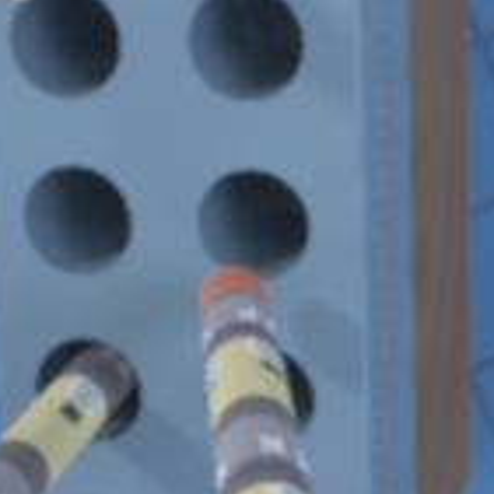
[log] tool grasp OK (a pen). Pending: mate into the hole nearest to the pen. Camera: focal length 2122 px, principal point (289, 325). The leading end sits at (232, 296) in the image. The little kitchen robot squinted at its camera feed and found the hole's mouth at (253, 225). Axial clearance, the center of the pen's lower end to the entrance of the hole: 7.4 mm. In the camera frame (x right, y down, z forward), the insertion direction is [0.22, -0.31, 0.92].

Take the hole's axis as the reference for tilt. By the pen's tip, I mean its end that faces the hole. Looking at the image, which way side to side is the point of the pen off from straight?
Left

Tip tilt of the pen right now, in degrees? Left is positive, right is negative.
+16°

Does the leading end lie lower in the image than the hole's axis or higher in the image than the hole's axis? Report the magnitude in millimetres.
Lower, 7.9 mm

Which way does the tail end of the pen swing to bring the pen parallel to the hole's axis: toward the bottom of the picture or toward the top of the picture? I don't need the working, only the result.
Down

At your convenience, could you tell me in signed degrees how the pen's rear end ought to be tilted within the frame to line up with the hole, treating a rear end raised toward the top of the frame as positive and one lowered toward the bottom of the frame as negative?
-5°
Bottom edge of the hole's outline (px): (253, 281)
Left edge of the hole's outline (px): (196, 222)
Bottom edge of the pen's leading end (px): (233, 320)
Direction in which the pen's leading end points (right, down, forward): [-0.06, -0.24, 0.97]
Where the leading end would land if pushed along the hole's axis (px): (245, 280)
